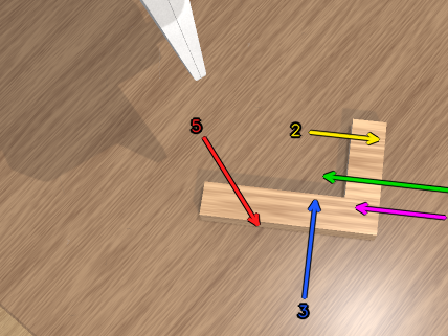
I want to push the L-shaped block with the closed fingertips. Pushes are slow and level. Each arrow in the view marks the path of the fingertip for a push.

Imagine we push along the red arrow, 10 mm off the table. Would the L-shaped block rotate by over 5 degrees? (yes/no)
yes

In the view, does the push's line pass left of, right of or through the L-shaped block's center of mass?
Left of it

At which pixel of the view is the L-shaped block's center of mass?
(314, 195)

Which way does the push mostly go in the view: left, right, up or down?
down

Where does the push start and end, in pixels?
From (204, 138) to (257, 224)
